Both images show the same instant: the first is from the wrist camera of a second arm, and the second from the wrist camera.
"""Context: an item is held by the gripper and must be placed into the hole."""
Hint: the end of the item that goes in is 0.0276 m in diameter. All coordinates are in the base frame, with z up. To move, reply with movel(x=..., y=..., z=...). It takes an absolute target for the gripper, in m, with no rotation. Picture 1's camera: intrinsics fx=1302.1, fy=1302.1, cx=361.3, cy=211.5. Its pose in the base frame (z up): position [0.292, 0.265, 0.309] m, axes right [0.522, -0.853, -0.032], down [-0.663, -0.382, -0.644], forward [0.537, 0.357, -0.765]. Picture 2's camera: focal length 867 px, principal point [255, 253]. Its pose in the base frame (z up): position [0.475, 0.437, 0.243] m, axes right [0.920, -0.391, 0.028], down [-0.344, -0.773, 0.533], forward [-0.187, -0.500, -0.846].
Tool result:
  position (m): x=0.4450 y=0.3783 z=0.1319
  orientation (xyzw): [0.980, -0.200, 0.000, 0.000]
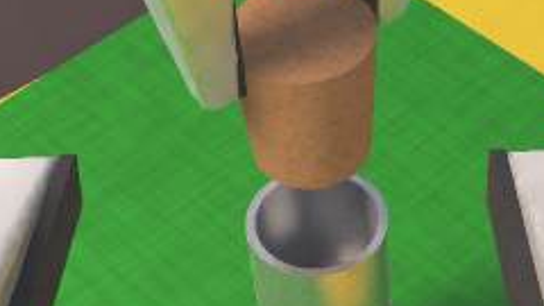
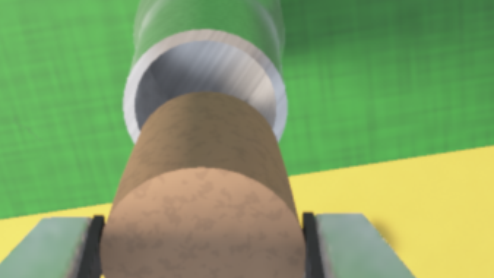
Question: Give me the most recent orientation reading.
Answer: [0.980, -0.200, 0.000, 0.000]
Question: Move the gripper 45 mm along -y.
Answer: movel(x=0.4450, y=0.3333, z=0.1319)
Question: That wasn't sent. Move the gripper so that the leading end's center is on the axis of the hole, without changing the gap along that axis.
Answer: movel(x=0.4439, y=0.3780, z=0.1319)
